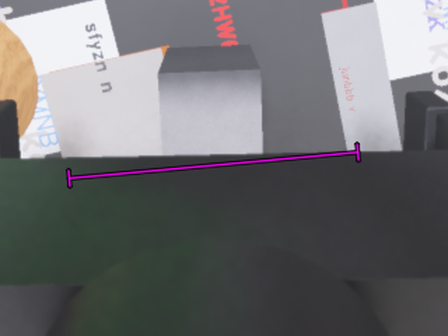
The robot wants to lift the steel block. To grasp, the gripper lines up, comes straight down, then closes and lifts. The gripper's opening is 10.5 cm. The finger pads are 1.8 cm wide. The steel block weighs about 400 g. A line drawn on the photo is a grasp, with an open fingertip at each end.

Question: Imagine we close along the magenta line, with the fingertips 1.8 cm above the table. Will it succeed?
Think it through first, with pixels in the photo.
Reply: Open fingertips: [69, 178] and [357, 152]
Way in: clear.
The fingers overlap it by 2.4 cm from their tips.
Width at the pads: 3.1 cm
Once gripped, the pads press on it head-on.
Weight: about 400 g
Center of mass: [211, 111], 1.8 cm horizontally from the middle of where it's gripped
The pads can hold that.
Answer: Yes.
